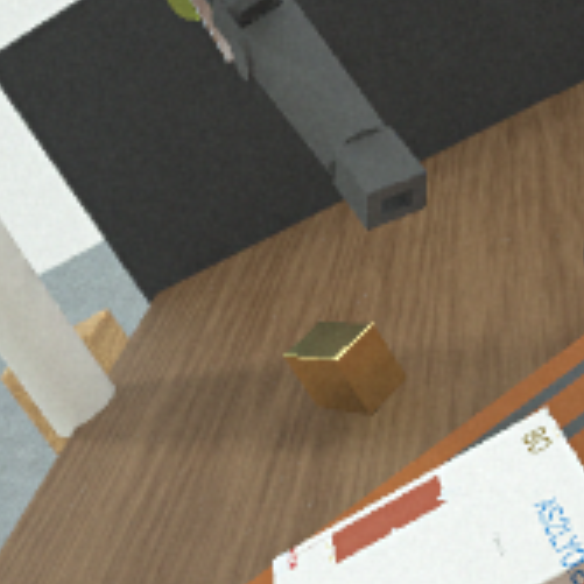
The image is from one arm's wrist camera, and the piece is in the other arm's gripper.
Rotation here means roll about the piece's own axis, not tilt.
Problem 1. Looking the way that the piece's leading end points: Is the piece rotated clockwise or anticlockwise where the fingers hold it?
anticlockwise
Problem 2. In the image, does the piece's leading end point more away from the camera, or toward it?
toward
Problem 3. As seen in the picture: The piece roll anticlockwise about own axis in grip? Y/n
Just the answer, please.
no
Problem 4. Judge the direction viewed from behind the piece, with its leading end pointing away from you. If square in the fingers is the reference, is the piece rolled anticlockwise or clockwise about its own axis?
anticlockwise
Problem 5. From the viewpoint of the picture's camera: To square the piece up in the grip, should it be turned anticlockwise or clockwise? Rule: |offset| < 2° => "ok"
anticlockwise
